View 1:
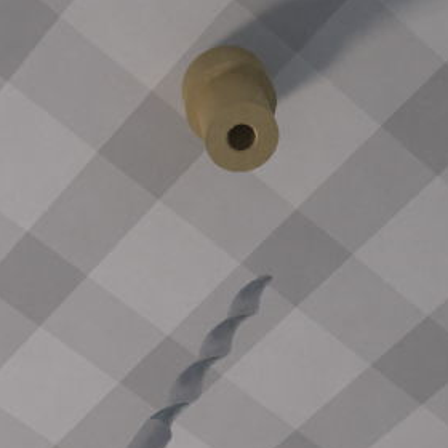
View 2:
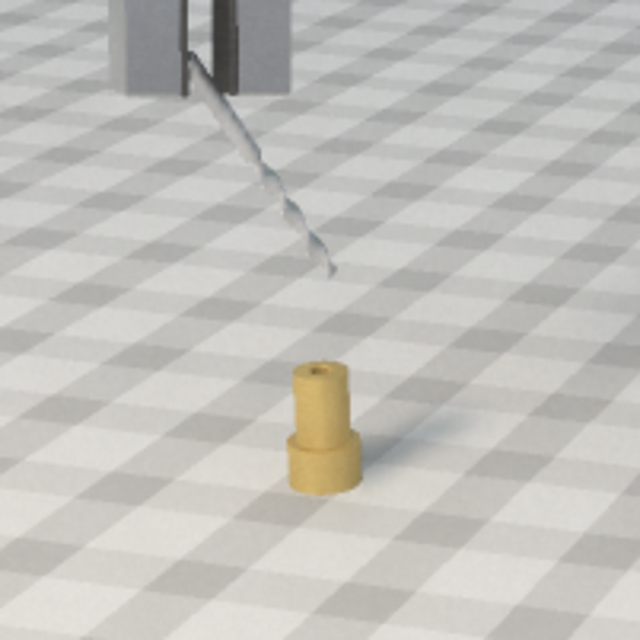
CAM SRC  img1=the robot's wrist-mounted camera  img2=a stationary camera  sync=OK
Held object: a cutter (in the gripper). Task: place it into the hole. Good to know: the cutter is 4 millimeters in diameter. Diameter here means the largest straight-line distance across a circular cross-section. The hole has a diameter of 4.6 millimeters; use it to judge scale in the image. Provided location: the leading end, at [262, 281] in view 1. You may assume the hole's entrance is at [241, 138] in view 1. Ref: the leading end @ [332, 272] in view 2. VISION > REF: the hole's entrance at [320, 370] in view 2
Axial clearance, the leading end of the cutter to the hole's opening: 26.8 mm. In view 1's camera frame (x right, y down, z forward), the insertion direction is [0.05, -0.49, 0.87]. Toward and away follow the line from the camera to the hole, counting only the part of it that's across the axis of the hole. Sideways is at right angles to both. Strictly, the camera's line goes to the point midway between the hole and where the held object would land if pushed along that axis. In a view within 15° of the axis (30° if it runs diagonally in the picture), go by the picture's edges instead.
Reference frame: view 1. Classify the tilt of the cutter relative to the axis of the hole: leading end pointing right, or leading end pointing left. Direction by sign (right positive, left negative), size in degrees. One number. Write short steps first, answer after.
Leading end at [262, 281]
30 mm back along its center line: [173, 408]
If it were straight, that would be at [295, 394]
The difference has a component of 122.4 px left
At about 7.93 px/mm, that's 122.4 / 7.93 = 15.4 mm
Its tail end leans asin(15.4 / 30) = 31° that way, so its leading end points right
Answer: +31
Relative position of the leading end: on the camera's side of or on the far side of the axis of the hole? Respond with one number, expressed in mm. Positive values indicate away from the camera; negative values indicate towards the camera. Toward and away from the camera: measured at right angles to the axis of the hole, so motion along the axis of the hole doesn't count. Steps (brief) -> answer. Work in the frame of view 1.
View 1: leading end at [262, 281], hole at [241, 138]
View 2: leading end at [332, 272], hole at [320, 370]
Let g be the gap along the axis, d the offset away from view 1's camera, and s the offset to the right in view 1
s ≈ -3.6 mm
In view 1 it looks 21.0 mm out along the axis: 0.37 g + 0.93 d + 0.03 s = 21.0
In view 2 it looks 20.8 mm out along the axis: 0.94 g - 0.3 d + 0.19 s = 20.8
Solving: g = 26.7 mm, d = 12.1 mm
Answer: +12.1
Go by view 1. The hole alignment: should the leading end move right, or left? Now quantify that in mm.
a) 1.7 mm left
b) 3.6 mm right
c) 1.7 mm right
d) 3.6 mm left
b
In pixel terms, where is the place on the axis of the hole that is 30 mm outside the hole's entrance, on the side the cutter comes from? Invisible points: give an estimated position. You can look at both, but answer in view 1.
[267, 212]
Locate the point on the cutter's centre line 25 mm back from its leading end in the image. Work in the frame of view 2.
[275, 188]
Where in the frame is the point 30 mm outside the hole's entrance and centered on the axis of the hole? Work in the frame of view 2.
[314, 242]
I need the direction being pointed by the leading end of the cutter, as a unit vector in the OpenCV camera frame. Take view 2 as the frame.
[0.32, 0.71, 0.63]
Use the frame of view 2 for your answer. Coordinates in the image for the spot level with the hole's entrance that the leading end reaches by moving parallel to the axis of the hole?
[337, 388]
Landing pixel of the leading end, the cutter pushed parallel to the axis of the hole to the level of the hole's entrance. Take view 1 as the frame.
[240, 208]
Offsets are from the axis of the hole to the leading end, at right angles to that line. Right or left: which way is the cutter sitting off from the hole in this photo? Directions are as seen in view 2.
right
